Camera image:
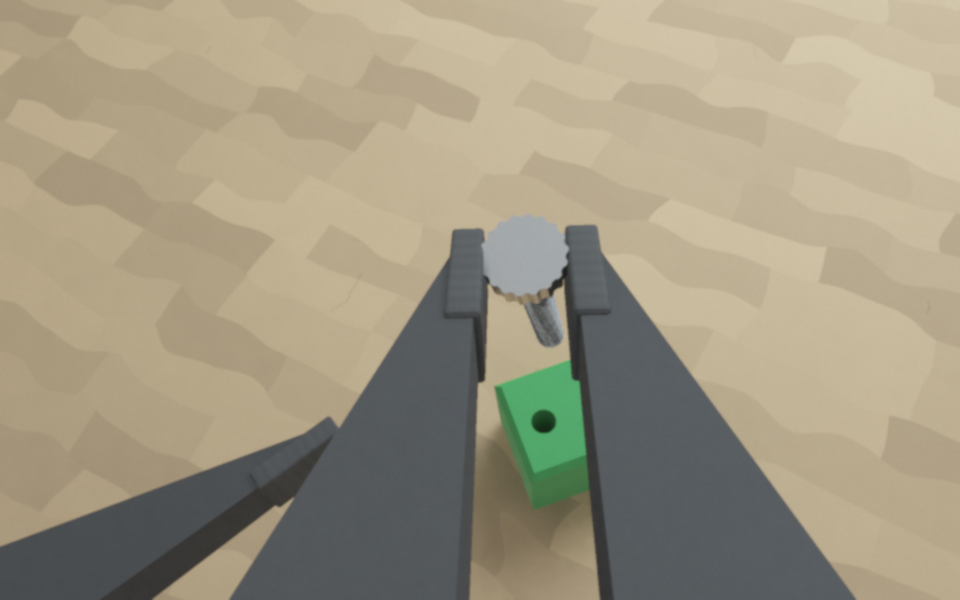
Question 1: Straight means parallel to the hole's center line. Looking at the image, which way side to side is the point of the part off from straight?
Right

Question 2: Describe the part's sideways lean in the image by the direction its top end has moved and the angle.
Left, 6°

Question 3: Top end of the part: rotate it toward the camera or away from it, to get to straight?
Away

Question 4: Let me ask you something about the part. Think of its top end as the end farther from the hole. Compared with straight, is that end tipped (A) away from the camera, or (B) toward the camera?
B

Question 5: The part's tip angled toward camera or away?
away

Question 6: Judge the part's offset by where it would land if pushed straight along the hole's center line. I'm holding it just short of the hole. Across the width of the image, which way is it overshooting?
To the right.

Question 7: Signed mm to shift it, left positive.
2.3 mm

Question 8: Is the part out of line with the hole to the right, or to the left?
right

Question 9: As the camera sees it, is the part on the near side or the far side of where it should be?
the near side
